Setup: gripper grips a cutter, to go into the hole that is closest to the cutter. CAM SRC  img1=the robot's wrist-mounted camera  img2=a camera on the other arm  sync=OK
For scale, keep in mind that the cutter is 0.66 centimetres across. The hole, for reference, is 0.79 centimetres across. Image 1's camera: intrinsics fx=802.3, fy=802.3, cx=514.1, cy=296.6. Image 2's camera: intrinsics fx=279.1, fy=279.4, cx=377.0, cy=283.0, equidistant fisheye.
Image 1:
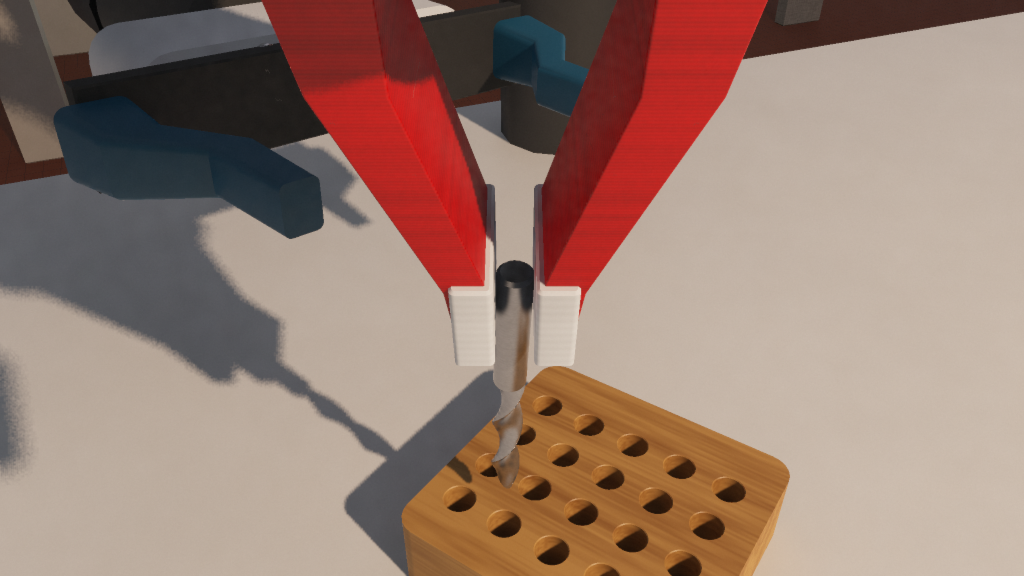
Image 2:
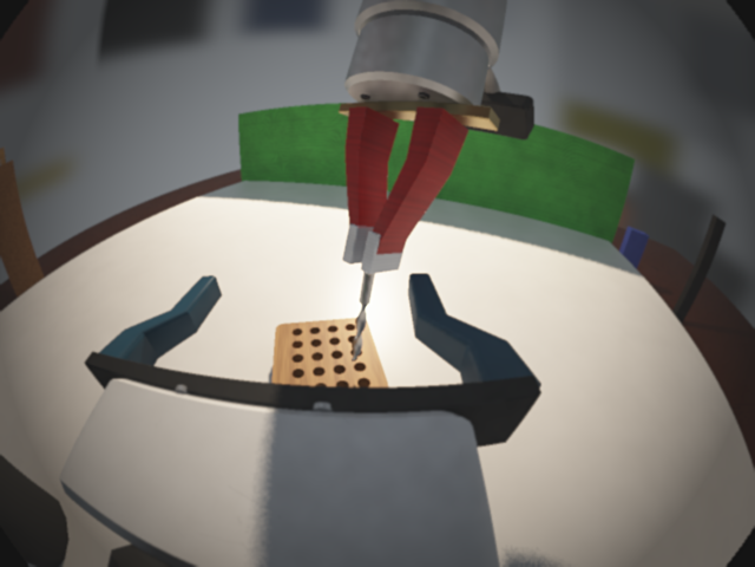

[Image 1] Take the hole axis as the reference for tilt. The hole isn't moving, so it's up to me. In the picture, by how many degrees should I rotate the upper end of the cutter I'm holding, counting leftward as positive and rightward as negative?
2°

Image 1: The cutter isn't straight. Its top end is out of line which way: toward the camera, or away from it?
toward

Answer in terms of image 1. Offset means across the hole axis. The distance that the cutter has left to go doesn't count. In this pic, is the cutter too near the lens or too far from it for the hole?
Too far

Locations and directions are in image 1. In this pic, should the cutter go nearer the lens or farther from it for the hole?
Nearer

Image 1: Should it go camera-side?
Yes.
